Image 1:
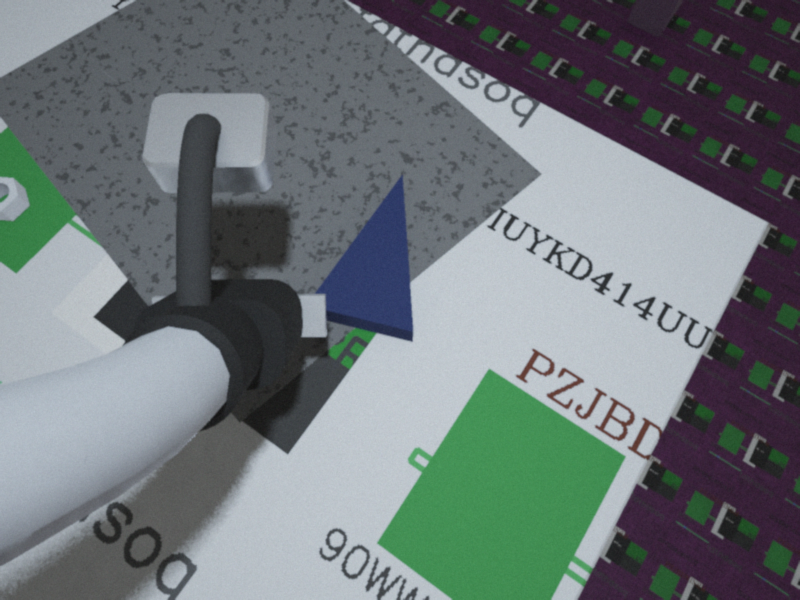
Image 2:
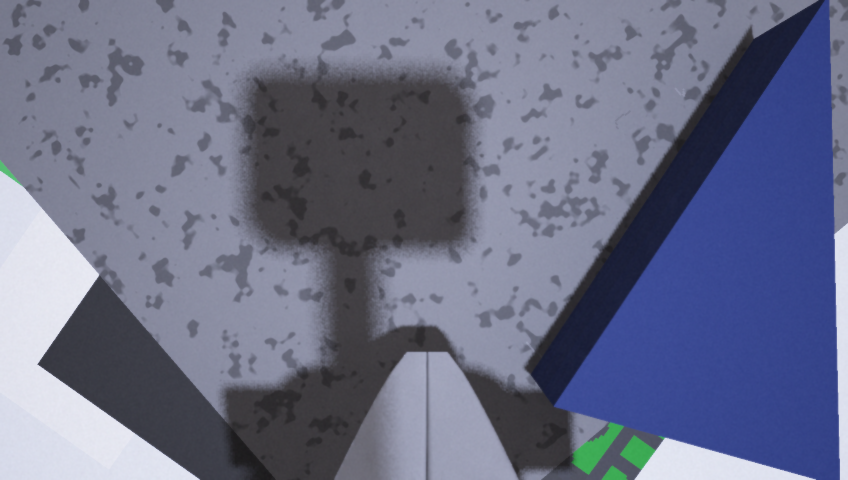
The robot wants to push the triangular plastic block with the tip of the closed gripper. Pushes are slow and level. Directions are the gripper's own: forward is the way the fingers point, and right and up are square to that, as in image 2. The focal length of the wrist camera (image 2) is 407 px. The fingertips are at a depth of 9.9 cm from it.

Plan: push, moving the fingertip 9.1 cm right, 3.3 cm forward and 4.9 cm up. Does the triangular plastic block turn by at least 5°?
Yes

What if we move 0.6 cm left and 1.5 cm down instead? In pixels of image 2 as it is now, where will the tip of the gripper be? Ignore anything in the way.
[404, 401]

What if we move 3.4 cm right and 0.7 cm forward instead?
[560, 341]

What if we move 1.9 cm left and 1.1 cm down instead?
[354, 389]

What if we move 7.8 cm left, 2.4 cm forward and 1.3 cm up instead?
[142, 257]
